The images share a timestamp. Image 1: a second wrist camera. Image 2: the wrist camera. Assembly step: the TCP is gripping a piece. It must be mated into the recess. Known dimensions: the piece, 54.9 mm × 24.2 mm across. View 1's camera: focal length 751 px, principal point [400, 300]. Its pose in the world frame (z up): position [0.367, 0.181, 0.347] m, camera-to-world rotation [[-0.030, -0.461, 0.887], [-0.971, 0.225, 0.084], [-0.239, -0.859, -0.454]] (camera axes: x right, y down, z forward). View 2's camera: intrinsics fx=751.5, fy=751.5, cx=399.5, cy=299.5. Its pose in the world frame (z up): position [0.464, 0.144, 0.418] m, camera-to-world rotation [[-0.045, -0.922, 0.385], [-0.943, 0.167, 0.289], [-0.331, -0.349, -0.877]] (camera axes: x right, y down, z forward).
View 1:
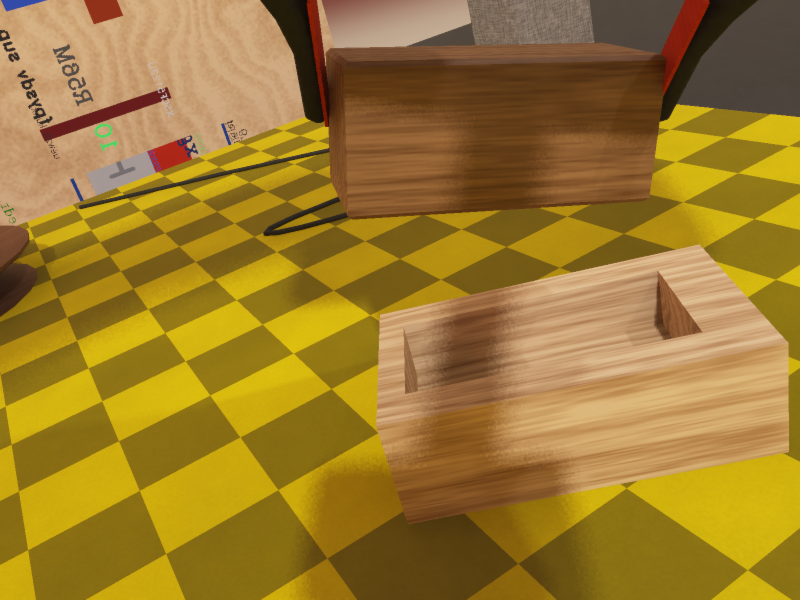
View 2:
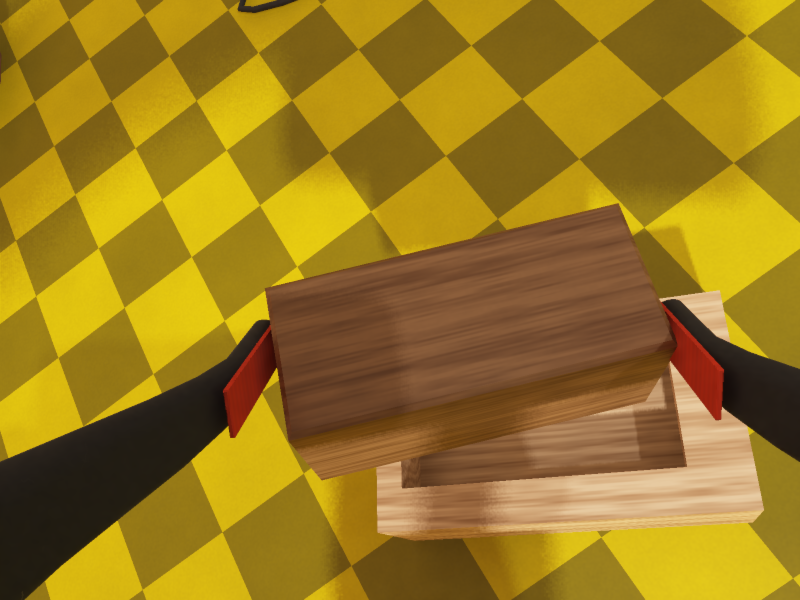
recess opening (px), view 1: [538, 328]
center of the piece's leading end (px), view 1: [483, 193]
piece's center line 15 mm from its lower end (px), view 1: [486, 112]
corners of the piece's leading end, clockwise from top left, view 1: [335, 185], [588, 171], [642, 201], [352, 219]
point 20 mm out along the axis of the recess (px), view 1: [522, 242]
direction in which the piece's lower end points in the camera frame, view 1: [0.00, 0.92, 0.40]
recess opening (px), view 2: [530, 413]
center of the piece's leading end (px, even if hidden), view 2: [465, 375]
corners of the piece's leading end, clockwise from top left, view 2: [305, 353], [593, 283], [637, 399], [326, 475]
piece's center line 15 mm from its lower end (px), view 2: [463, 342]
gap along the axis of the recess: 31.8 mm
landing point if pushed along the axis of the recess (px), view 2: [503, 415]
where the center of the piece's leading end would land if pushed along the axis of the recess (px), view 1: [512, 334]
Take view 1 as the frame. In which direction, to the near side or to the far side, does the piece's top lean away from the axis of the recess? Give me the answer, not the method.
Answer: far side
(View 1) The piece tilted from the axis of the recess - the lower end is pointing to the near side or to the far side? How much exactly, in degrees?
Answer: near side, 5°
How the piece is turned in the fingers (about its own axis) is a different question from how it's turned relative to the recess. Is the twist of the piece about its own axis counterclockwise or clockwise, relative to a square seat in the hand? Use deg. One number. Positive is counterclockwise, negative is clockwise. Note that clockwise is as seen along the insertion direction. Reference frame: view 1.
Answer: 12
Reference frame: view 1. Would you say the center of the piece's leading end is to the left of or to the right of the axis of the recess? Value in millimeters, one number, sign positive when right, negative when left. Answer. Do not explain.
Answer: -5.6
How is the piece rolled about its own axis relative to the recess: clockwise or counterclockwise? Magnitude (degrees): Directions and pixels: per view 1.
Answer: counterclockwise, 12°
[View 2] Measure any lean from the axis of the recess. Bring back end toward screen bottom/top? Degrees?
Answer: Toward screen bottom, 4°
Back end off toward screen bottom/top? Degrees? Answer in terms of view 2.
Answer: Toward screen top, 4°
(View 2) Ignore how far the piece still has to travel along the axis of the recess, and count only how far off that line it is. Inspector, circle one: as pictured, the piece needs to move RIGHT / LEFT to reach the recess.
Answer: Right
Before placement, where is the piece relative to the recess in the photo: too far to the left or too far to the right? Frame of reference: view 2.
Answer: It's too far to the left.
